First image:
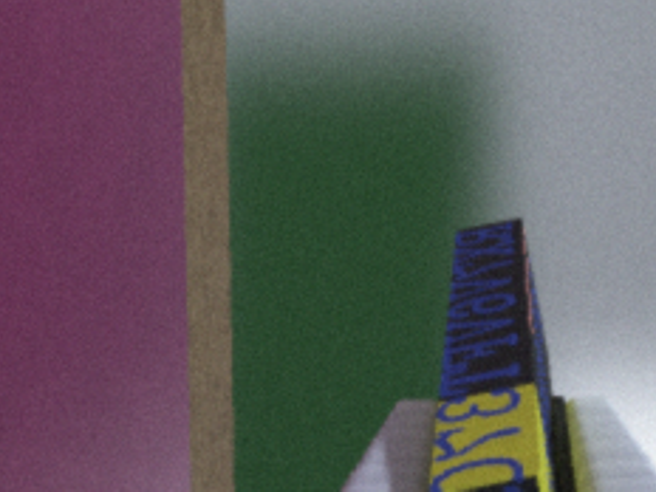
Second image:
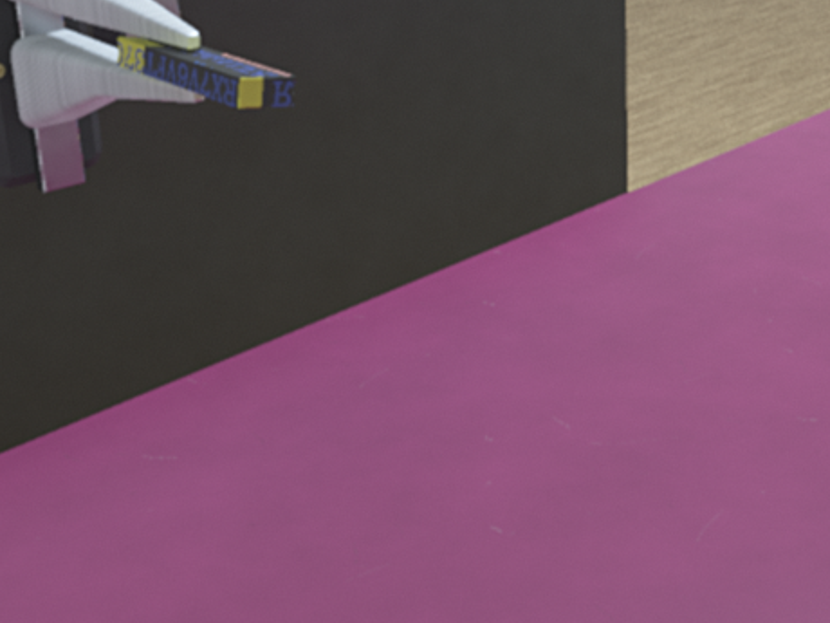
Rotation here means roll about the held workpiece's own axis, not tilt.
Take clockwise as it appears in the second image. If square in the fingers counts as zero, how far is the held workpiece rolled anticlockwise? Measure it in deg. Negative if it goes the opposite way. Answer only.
-10
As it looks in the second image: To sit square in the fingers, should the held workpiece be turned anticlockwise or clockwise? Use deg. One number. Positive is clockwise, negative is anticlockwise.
-10
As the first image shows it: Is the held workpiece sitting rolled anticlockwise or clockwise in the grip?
Anticlockwise
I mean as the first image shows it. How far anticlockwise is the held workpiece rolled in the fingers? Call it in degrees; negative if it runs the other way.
10
